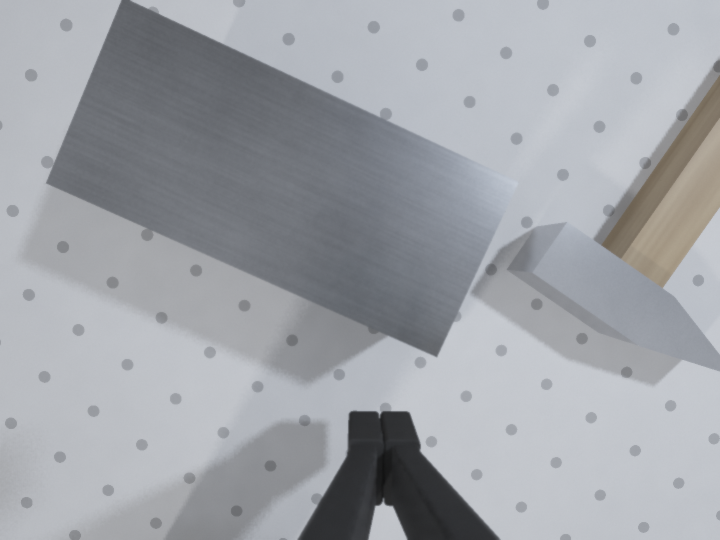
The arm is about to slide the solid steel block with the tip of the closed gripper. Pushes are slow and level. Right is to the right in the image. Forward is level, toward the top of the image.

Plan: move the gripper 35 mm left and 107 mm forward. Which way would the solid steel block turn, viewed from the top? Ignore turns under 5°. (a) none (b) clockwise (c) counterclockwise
c

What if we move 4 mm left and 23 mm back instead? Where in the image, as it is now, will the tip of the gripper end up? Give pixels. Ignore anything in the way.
(369, 499)
